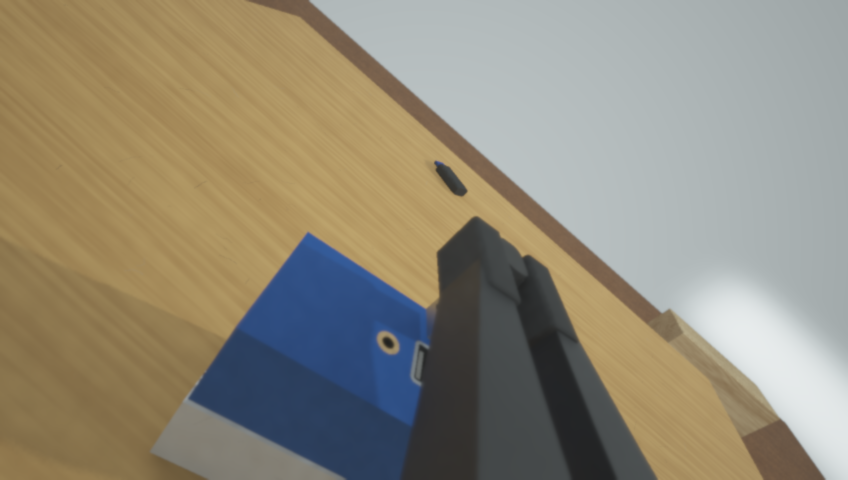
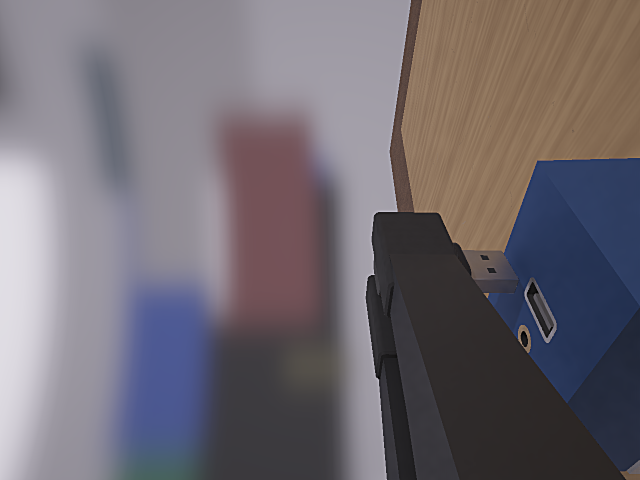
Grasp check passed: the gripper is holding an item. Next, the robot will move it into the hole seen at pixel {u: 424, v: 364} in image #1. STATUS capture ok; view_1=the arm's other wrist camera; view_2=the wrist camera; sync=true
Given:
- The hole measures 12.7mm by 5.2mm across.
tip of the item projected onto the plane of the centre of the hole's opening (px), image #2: (519, 270)
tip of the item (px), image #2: (508, 271)
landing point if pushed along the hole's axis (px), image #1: (426, 331)
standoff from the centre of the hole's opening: 2.8 mm
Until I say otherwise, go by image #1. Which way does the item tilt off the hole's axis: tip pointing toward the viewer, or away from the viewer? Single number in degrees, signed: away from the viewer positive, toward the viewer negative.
-1
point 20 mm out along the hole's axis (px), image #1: (471, 322)
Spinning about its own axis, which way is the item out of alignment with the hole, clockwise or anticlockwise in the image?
It's out anticlockwise.
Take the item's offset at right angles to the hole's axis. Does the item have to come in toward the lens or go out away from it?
in
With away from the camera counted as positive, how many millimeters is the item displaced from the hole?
10.9 mm
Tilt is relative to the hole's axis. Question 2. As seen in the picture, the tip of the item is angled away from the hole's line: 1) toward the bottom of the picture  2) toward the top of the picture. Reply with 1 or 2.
2
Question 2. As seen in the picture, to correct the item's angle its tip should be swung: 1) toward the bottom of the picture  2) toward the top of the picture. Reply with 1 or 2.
1
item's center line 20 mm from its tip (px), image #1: (478, 286)
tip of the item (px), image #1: (431, 326)
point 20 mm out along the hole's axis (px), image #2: (452, 311)
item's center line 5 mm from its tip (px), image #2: (488, 271)
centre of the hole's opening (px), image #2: (539, 309)
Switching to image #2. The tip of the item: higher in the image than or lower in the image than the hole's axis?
higher
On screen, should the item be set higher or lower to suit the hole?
lower
